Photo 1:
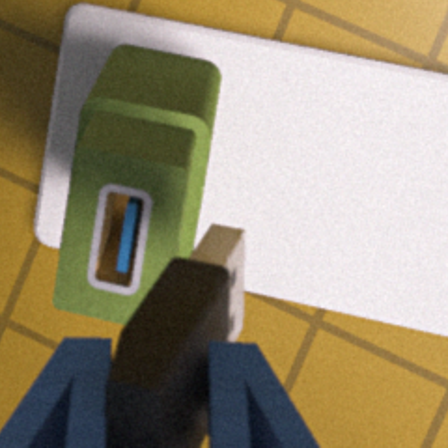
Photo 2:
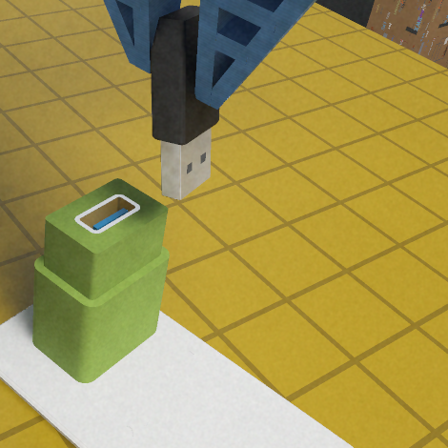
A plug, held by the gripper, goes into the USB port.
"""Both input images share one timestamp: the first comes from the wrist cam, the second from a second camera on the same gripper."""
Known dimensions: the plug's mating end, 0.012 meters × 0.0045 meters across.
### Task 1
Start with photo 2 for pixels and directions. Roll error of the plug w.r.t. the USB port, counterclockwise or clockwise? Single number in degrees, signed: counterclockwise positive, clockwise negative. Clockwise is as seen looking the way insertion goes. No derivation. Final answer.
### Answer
7
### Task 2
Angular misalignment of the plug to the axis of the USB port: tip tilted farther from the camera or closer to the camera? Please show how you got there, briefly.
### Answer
If it were straight, the plug would be seen about 55° from end-on
It's seen about 63° from end-on
Its rear end leans 63 - 55 = 8° farther from the camera, so its tip points closer to the camera
Answer: Closer
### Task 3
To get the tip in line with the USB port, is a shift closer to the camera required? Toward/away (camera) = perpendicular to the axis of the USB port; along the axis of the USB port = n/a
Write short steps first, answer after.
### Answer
Photo 2: tip at [186, 186], USB port at [108, 213]
Photo 1: tip at [227, 274], USB port at [119, 239]
Let g be the gap along the axis, d the offset away from photo 2's camera, and s the offset to the right in photo 2
s ≈ 15.3 mm
In photo 2 it looks 6.9 mm out along the axis: 0.79 g + 0.61 d - 0.04 s = 6.9
In photo 1 it looks -0.7 mm out along the axis: 0.48 g - 0.61 d - 0.62 s = -0.7
Solving: g = 12.8 mm, d = -4.3 mm
Answer: No
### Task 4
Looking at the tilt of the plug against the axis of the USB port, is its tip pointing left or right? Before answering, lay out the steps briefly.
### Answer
Tip at [186, 186]
30 mm back along its center line: [186, 36]
If it were straight, that would be at [211, 46]
The difference has a component of 25.1 px left
At about 5.66 px/mm, that's 25.1 / 5.66 = 4.4 mm
Its rear end leans asin(4.4 / 30) = 8° that way, so its tip points right
Answer: Right
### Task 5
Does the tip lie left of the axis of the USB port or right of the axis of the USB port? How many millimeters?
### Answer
15.3 mm right
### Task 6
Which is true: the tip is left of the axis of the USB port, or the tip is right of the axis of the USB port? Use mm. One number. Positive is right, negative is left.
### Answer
15.3
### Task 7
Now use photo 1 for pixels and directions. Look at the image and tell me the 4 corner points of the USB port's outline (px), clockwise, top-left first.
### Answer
[107, 190], [145, 198], [131, 288], [93, 279]
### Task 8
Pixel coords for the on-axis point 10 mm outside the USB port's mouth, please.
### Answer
[106, 279]
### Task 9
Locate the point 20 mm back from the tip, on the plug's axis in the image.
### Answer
[177, 361]
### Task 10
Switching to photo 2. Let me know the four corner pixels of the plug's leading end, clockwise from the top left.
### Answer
[160, 195], [191, 172], [210, 177], [180, 201]
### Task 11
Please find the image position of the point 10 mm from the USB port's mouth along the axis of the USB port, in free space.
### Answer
[111, 175]
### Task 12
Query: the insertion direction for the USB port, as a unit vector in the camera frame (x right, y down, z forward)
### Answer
[-0.10, 0.80, 0.60]
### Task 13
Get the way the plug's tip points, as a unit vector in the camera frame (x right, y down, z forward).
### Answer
[0.03, 0.88, 0.47]
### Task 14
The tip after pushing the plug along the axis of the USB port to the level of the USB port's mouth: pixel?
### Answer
[177, 235]
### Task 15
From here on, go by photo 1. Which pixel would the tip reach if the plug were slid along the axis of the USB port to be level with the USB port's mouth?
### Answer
[233, 223]
